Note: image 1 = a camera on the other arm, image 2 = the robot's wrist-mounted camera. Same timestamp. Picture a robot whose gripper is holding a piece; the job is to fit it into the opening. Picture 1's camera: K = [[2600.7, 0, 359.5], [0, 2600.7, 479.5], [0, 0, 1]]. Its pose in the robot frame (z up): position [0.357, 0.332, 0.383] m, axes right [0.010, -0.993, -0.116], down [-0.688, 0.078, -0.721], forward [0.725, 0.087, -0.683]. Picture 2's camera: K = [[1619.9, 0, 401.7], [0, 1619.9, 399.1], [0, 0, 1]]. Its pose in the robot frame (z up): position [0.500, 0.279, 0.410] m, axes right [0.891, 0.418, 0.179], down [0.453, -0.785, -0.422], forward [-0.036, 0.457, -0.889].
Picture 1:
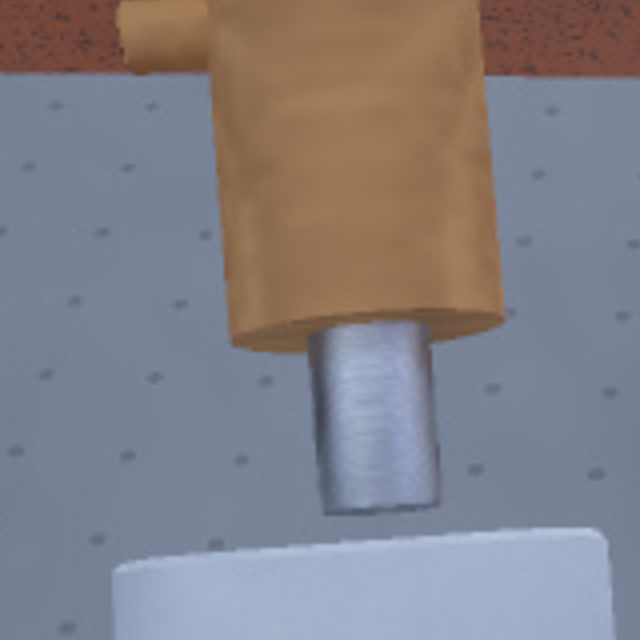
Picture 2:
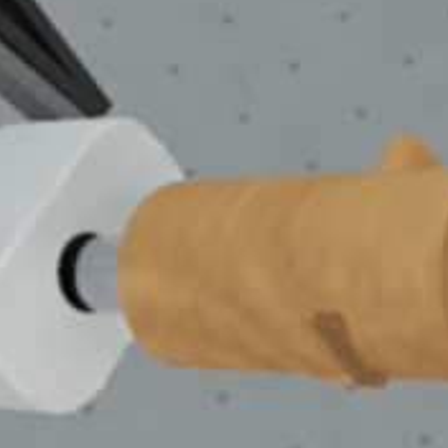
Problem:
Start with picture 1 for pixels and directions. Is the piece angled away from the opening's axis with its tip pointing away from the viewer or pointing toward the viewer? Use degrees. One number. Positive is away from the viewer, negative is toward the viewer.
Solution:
0

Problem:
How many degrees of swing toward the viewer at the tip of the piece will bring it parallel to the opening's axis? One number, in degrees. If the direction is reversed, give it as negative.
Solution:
0

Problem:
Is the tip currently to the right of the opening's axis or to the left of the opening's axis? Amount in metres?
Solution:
Right, 0.0001 m

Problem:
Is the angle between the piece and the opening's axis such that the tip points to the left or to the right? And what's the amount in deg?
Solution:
Right, 1°
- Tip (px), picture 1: (382, 510)
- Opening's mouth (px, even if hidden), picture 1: (382, 548)
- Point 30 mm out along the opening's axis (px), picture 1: (347, 45)
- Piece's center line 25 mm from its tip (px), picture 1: (348, 90)
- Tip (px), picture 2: (105, 274)
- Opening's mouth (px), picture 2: (88, 272)
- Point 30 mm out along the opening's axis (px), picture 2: (336, 277)
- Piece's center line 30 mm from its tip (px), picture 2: (358, 274)
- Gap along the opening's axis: 0.0023 m
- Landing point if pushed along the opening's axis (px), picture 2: (88, 274)
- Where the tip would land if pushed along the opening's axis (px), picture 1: (385, 548)

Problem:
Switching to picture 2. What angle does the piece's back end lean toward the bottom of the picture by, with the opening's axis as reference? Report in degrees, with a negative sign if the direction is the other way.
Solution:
-1

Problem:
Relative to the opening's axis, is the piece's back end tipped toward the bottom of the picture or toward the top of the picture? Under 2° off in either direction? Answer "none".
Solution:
none
